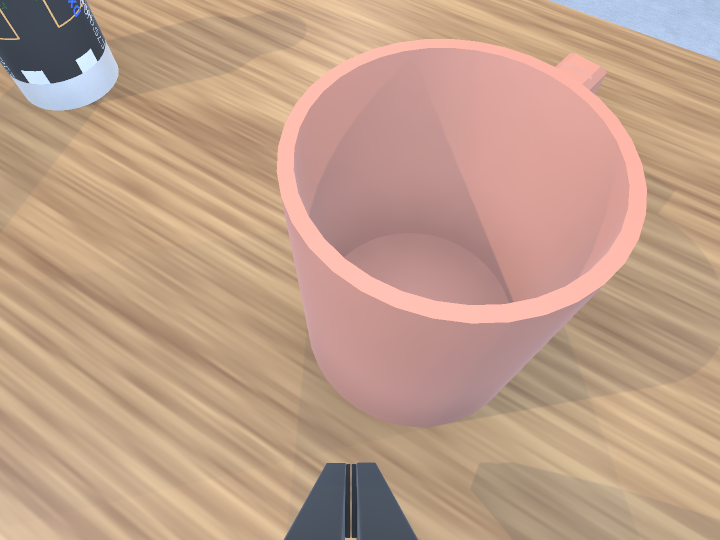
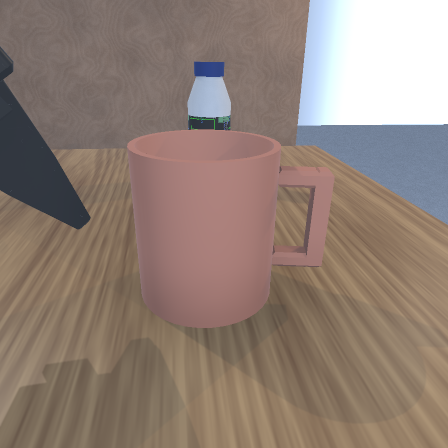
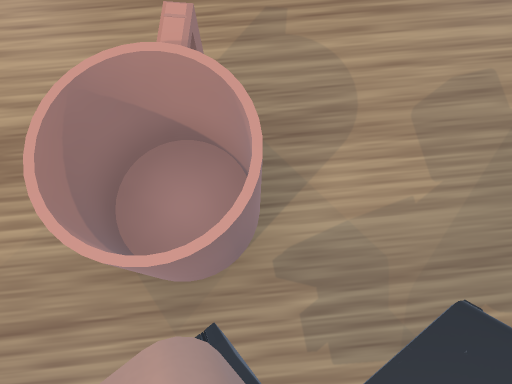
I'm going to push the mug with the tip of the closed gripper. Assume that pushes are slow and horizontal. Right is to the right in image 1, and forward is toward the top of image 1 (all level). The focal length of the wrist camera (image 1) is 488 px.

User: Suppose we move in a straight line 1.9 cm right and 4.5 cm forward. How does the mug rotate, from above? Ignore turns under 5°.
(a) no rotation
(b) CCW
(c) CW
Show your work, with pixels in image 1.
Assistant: The push goes from (351, 479) to (424, 293).
In image 1, it goes mostly up.
The center of mass is at (439, 256). Projected to the push's height, it's at (448, 230).
The push's line passes through the center of mass.
Pushing up, through the center of mass, slides it with almost no turn.
Answer: a

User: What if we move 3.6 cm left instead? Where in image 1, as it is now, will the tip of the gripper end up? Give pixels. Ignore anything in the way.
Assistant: (183, 478)

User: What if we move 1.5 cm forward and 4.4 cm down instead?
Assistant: (351, 443)

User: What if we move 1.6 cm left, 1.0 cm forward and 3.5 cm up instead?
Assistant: (256, 385)

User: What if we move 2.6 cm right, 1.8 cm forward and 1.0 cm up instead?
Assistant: (470, 384)

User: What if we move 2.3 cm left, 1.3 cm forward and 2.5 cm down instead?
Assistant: (267, 436)

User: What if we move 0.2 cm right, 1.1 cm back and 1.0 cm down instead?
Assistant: (360, 538)
